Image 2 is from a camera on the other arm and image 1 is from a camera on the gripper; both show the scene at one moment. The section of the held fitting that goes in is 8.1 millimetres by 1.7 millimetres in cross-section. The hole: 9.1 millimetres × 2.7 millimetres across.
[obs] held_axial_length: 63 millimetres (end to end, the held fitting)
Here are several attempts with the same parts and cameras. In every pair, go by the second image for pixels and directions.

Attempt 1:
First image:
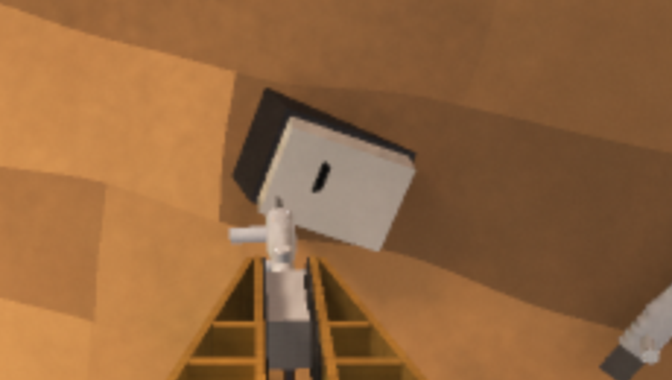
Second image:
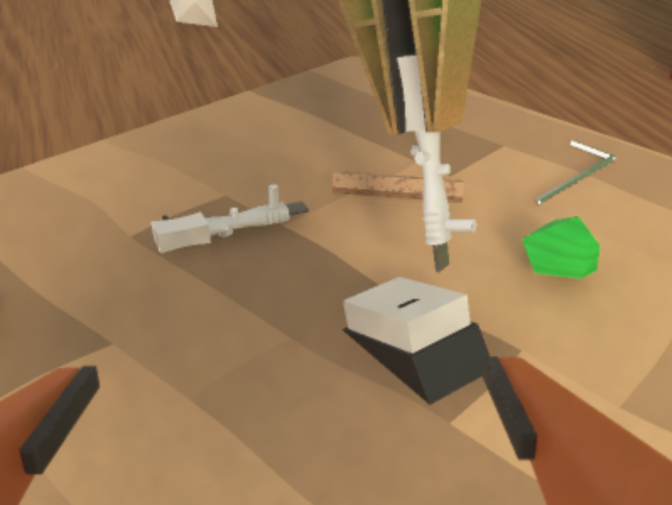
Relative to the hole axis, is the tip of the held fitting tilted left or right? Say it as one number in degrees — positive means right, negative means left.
-1
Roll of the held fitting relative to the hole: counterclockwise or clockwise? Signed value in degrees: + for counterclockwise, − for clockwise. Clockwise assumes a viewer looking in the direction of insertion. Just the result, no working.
+23
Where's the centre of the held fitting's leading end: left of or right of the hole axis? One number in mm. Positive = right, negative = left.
+12.2
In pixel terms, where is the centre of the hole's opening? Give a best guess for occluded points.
[407, 303]
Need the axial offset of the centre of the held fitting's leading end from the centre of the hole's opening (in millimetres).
10.6

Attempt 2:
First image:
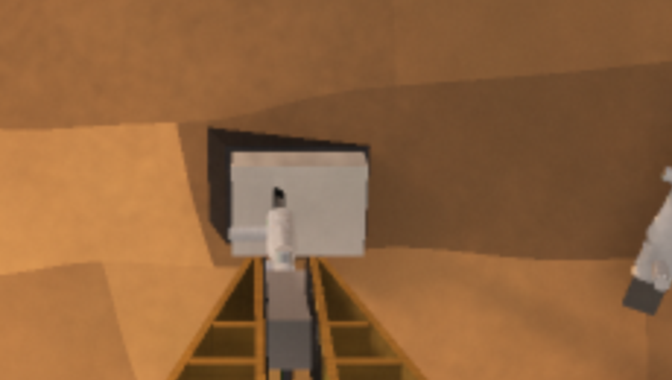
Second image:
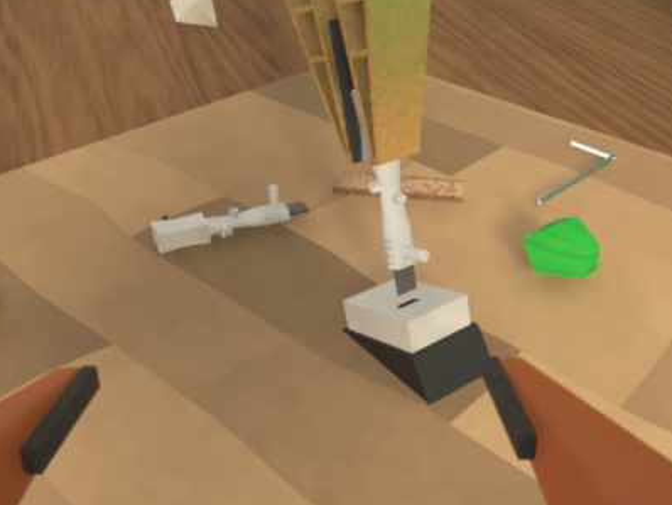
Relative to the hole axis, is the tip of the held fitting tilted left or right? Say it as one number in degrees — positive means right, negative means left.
0
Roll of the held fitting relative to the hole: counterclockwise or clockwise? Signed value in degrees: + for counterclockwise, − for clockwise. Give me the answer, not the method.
0
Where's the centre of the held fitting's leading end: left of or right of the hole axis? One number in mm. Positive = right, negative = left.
0.0
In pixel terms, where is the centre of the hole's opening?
[407, 303]
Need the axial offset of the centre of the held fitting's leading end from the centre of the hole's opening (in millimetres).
4.0
